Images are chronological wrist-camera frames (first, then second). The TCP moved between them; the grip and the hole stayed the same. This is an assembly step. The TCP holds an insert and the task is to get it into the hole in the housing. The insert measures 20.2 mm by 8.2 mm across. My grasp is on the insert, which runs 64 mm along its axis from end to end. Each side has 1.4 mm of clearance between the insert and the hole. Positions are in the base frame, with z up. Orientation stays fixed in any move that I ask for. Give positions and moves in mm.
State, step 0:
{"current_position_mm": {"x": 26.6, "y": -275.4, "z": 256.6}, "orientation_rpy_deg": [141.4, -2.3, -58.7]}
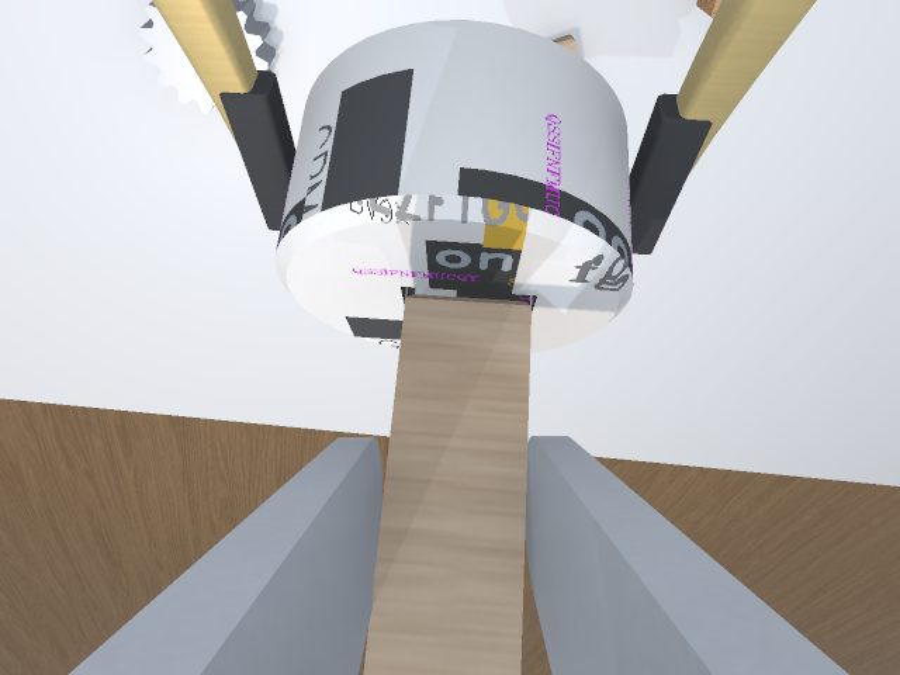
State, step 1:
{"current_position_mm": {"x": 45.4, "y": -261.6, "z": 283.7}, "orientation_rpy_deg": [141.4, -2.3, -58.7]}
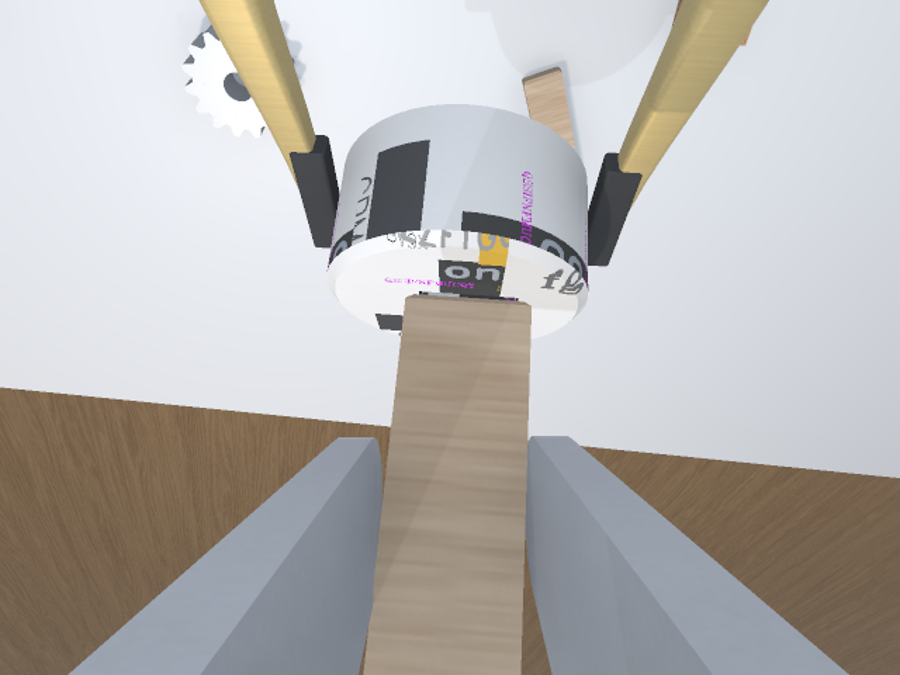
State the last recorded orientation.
[141.4, -2.3, -58.7]
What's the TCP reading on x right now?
45.4
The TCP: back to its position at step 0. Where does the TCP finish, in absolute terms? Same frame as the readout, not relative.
{"x": 26.6, "y": -275.4, "z": 256.6}
